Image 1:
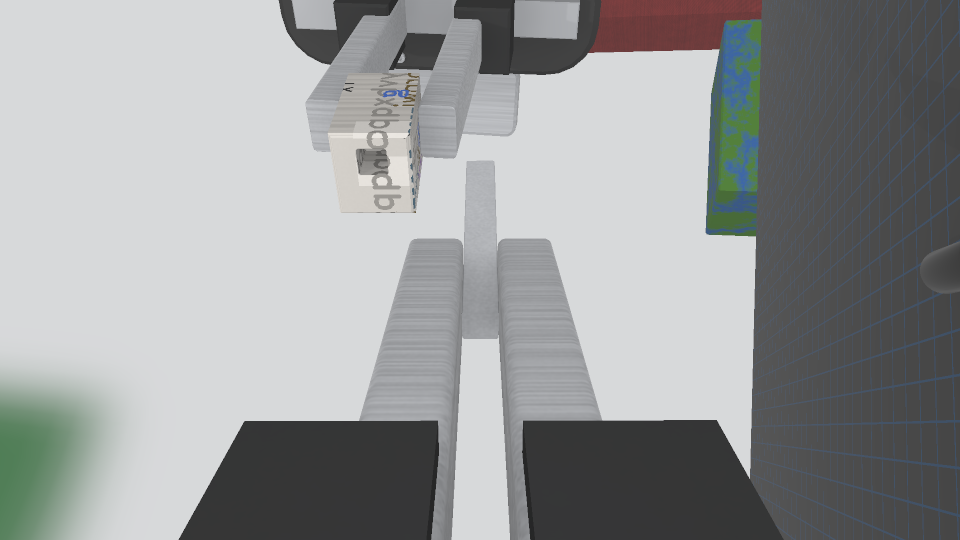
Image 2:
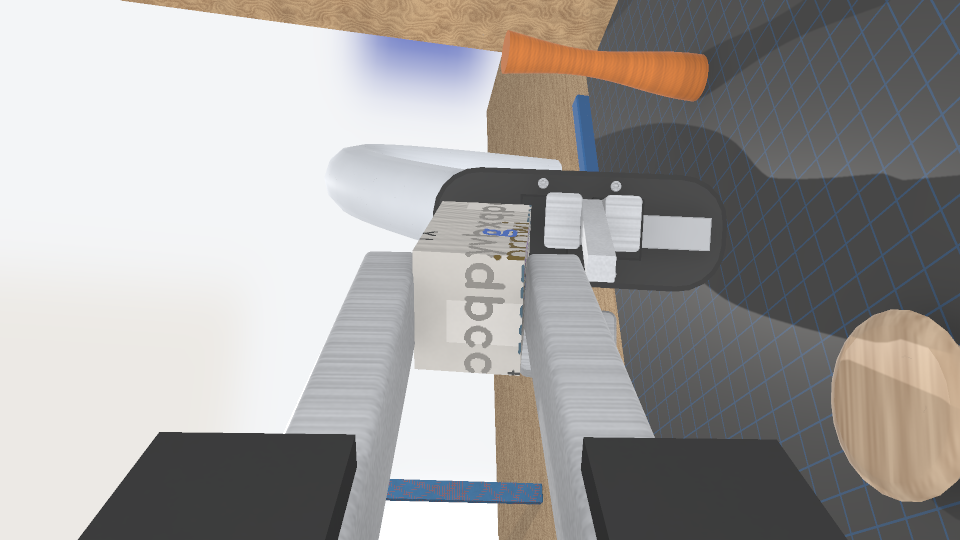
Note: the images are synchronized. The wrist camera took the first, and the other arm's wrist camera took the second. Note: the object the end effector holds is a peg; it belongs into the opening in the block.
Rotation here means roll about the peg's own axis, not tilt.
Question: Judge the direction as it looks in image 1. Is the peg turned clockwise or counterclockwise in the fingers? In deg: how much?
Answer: 0°

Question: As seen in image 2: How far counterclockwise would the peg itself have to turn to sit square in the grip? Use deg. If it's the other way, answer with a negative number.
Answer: 0
